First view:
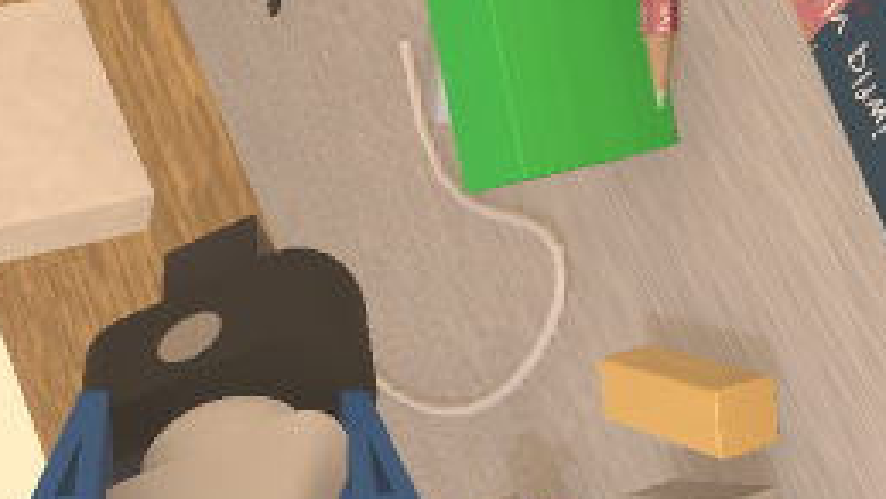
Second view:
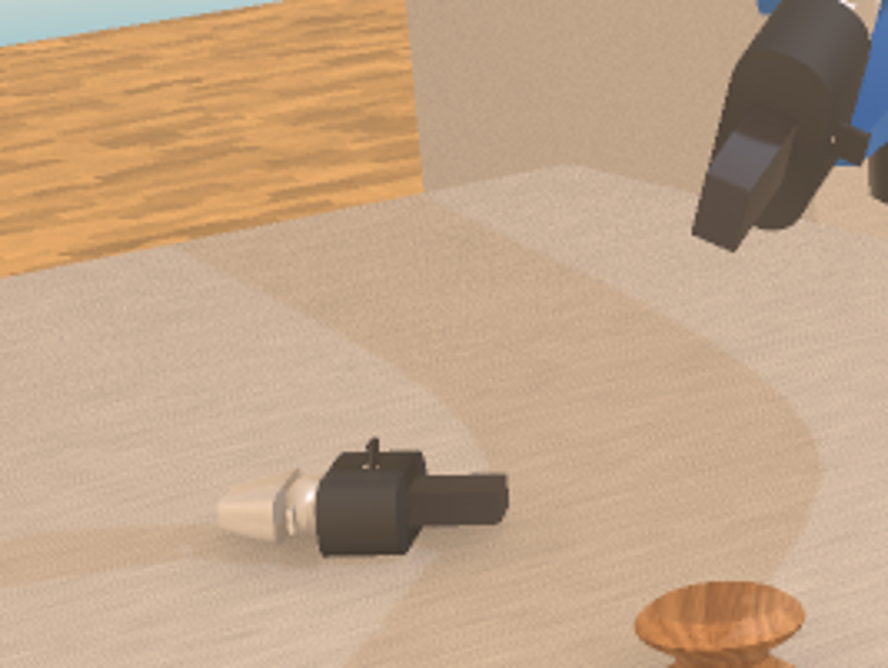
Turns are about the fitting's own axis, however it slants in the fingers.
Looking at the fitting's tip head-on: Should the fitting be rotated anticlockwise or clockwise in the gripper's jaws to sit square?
Anticlockwise

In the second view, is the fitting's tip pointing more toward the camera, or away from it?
Toward

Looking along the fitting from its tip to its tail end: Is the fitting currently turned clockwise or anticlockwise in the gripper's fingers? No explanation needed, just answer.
Clockwise

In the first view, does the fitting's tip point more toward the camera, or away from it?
Away

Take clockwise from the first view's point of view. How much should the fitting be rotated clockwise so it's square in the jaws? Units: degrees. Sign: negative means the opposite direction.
+27
